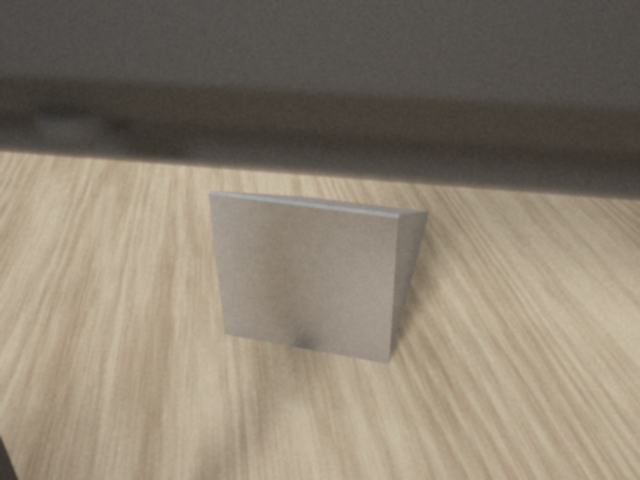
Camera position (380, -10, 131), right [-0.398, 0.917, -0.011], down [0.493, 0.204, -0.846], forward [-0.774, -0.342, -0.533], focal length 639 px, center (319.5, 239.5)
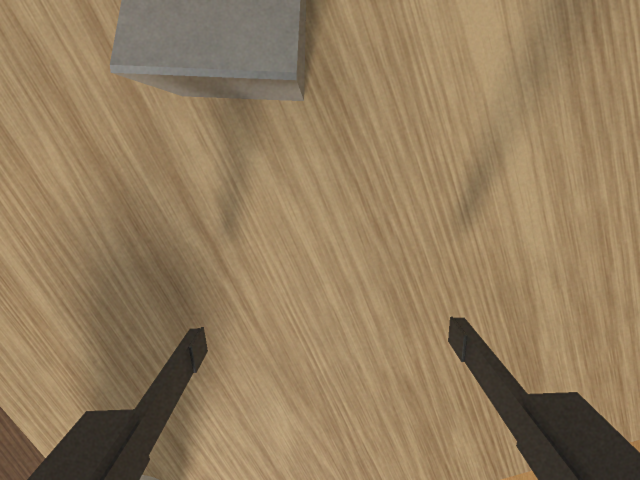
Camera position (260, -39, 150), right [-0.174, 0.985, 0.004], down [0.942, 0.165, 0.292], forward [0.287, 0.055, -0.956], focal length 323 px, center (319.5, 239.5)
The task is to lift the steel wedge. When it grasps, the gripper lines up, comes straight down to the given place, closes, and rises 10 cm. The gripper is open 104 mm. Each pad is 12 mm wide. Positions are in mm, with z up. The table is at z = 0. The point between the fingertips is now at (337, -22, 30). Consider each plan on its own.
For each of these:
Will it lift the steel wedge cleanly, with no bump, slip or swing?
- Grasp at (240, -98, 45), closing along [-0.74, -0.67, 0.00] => No
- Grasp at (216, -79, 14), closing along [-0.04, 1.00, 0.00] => Yes
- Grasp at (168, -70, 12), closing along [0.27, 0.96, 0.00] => No
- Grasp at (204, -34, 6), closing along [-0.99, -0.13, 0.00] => No
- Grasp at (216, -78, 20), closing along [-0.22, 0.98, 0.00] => Yes
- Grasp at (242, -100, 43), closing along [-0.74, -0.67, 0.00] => No
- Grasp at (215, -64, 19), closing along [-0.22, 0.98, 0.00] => Yes
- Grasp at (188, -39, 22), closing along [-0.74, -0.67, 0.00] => No
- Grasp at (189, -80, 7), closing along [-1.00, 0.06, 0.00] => No
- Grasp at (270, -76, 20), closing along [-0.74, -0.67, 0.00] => No
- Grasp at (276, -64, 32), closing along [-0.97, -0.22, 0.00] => No
